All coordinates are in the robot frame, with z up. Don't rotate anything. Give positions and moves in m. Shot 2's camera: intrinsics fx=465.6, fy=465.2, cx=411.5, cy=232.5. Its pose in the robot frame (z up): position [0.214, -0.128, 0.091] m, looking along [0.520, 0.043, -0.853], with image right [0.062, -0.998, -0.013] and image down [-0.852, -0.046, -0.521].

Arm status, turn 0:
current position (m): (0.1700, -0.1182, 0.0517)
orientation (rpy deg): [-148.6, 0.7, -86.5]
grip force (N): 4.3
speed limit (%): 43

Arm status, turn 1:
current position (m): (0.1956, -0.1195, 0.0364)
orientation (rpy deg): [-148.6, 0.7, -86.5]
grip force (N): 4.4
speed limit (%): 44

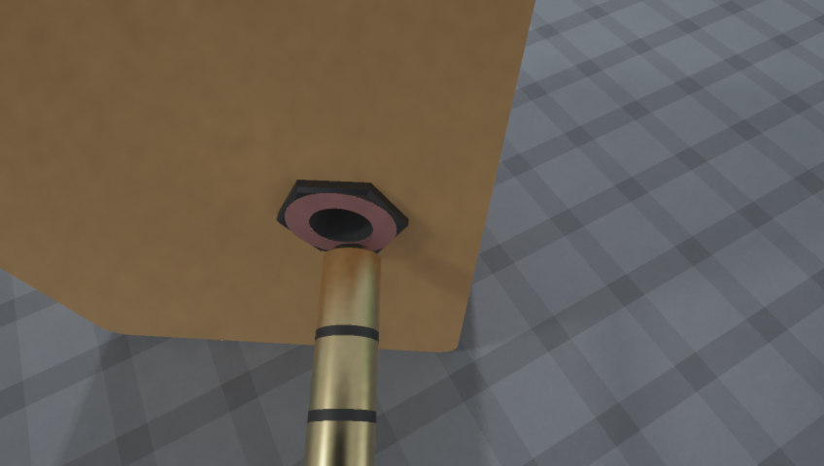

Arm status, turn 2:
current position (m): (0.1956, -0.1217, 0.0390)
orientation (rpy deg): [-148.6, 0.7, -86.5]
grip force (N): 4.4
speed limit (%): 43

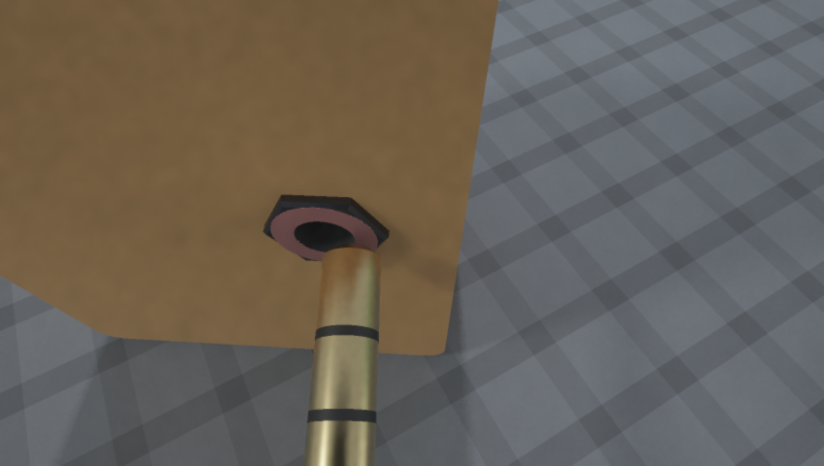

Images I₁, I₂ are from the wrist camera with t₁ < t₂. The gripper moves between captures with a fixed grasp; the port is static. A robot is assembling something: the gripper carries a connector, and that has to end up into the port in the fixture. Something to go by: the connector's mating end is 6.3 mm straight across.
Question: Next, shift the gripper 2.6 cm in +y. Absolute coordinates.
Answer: (0.1956, -0.0957, 0.0390)

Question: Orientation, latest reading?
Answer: [-148.6, 0.7, -86.5]
